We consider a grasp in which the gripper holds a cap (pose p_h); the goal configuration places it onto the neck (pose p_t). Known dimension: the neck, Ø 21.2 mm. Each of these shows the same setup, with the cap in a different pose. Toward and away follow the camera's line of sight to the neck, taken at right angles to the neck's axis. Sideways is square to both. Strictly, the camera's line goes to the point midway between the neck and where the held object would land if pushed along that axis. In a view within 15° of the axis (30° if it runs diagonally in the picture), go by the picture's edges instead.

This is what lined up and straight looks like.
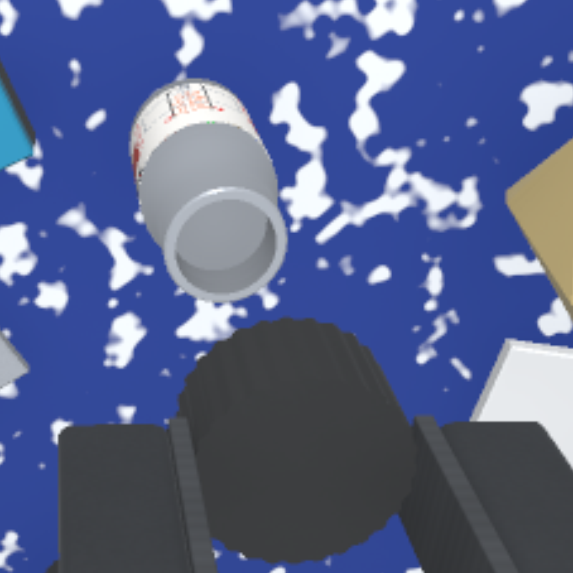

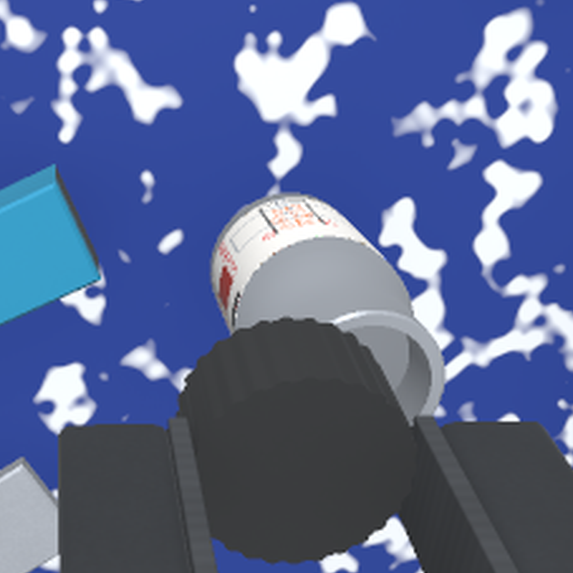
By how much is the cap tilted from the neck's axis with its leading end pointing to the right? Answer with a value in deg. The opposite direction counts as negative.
4

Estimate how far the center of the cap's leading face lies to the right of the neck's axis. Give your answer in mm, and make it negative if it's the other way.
-10.9
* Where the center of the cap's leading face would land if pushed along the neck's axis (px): (277, 404)

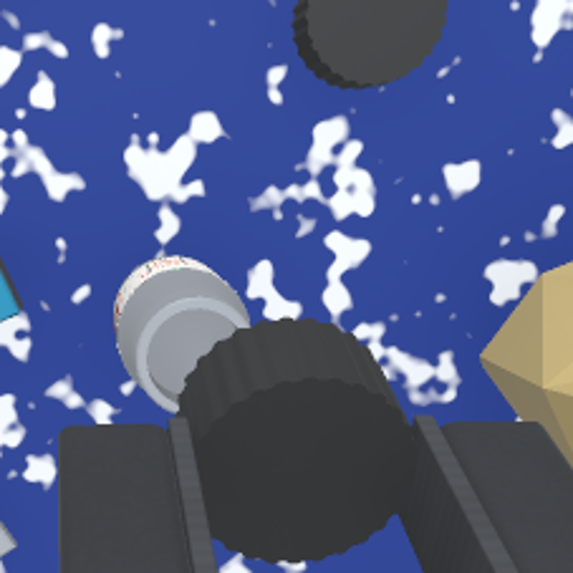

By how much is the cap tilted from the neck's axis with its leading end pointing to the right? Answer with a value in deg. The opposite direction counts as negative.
-2

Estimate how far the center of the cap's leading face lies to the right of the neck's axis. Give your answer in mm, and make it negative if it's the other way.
6.1
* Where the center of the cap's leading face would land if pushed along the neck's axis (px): (232, 350)

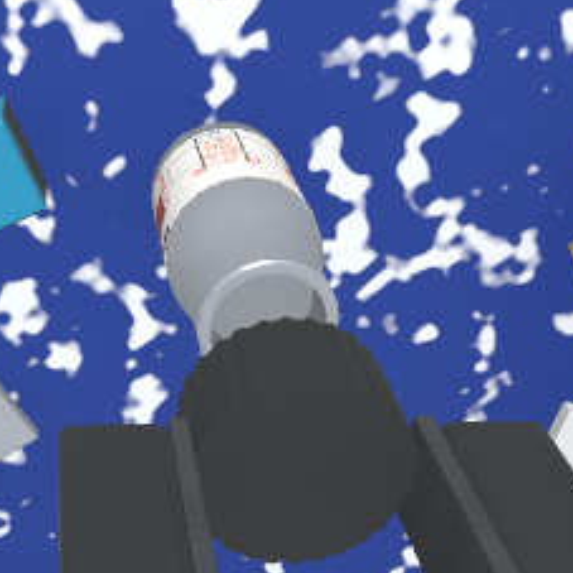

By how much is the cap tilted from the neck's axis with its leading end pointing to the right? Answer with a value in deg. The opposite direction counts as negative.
0

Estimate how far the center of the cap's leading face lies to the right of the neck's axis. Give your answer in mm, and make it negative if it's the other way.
-2.3
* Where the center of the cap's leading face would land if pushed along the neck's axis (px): (251, 326)

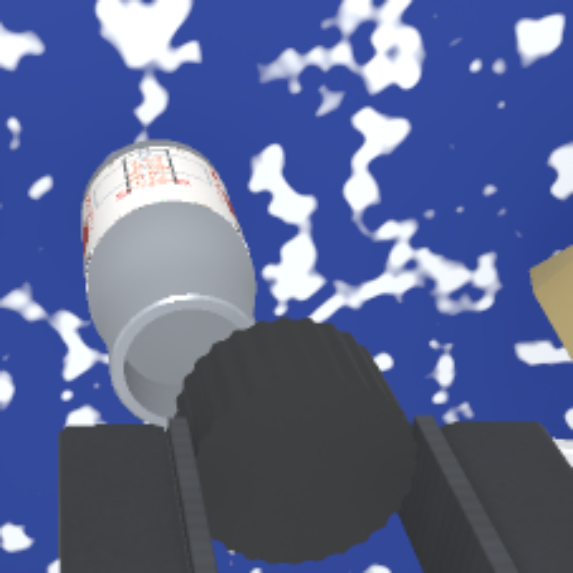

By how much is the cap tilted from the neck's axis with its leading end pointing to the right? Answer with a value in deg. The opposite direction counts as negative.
-1

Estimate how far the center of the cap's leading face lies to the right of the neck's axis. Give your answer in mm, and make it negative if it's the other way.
10.0
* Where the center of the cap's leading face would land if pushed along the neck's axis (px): (267, 380)
